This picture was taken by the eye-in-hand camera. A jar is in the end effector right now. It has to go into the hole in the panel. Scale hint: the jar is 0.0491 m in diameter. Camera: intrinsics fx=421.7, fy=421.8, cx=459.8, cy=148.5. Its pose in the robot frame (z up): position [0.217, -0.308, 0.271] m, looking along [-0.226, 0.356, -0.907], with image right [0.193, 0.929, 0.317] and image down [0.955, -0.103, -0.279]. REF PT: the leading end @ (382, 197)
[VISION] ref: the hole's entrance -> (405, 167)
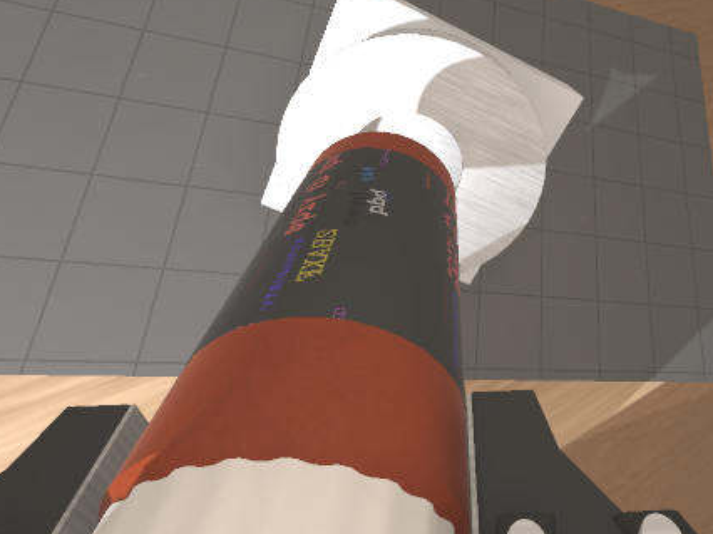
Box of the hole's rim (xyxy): [347, 112, 462, 217]
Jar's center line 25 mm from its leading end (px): (370, 243)
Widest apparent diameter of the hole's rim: 115 px
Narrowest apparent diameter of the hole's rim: 104 px
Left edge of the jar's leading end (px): (314, 181)
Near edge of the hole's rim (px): (419, 114)
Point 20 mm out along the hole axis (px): (401, 185)
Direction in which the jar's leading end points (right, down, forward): [-0.03, -0.42, 0.91]
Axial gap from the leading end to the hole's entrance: 0.0652 m
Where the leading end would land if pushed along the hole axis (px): (401, 133)
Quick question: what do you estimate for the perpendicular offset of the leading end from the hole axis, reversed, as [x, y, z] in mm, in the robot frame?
[14.4, 1.6, -9.9]
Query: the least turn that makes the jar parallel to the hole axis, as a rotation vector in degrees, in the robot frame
[-1, -3, -1]
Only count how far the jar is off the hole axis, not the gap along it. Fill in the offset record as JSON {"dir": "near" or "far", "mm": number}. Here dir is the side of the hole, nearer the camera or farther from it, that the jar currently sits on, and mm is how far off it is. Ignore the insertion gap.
{"dir": "near", "mm": 16.5}
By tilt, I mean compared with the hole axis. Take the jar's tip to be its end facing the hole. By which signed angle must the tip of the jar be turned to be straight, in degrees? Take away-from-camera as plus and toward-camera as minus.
+3°
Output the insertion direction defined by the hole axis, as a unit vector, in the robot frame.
[-0.56, 0.34, -0.76]
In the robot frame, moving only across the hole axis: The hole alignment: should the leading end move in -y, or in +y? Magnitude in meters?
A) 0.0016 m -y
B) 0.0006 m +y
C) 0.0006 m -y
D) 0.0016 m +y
D
